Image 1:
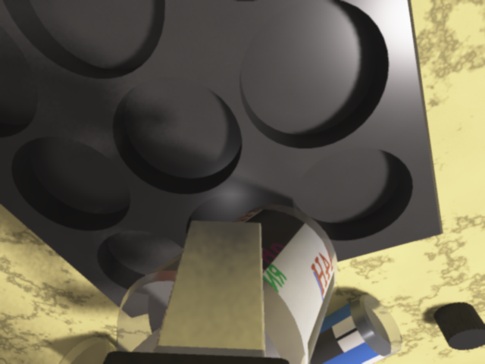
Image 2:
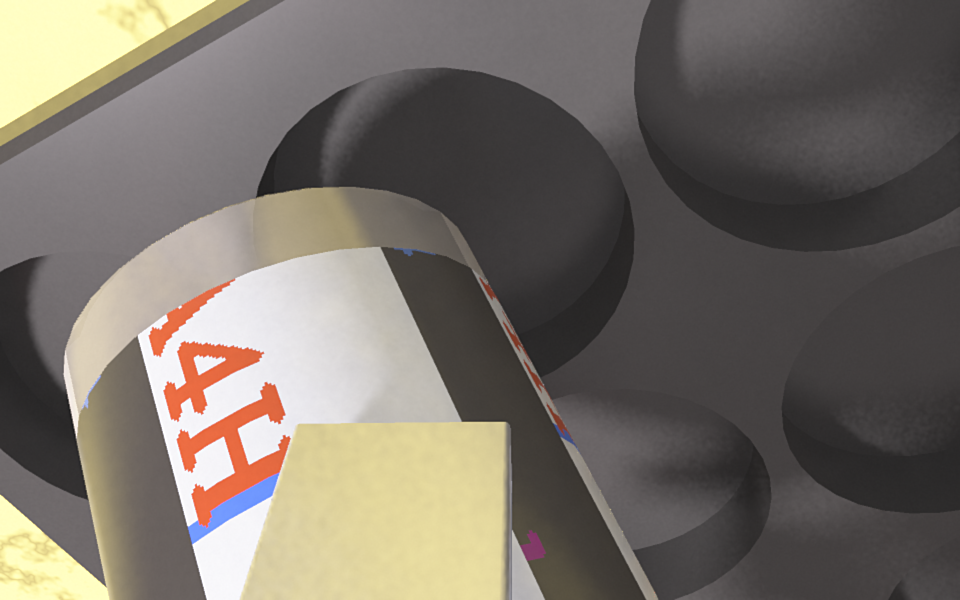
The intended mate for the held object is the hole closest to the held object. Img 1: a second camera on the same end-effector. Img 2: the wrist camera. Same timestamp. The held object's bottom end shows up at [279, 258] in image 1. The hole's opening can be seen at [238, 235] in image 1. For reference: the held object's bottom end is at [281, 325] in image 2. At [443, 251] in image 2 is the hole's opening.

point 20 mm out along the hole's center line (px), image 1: [236, 264]
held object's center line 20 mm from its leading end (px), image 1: [265, 275]
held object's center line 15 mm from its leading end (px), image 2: [313, 412]
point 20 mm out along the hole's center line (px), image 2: [433, 328]
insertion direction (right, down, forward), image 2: [0.03, -0.56, 0.83]
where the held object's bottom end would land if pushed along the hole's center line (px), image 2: [303, 262]
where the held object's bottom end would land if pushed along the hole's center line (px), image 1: [277, 235]

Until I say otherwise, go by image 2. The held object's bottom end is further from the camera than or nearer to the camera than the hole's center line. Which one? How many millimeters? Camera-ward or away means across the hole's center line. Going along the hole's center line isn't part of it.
further, 8.0 mm

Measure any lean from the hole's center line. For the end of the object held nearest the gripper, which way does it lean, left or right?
right

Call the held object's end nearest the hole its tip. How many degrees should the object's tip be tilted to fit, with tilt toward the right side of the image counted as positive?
30°

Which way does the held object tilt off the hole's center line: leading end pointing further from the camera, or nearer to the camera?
nearer

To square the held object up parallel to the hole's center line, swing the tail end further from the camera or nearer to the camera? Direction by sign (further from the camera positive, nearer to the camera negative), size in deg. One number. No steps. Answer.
-14
